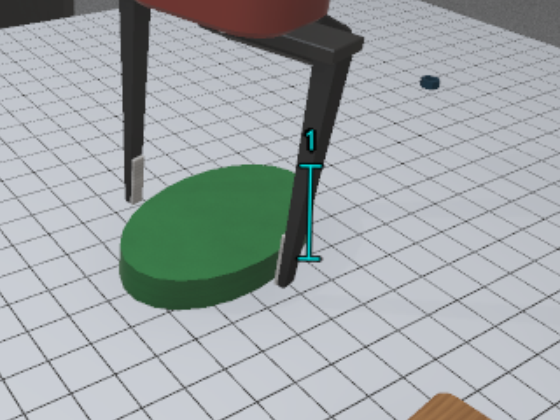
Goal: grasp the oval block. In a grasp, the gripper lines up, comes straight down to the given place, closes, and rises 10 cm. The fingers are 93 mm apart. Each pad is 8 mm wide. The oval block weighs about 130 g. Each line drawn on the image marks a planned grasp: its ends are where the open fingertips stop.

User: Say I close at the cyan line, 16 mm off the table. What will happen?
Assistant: It slips out as the fingers close.
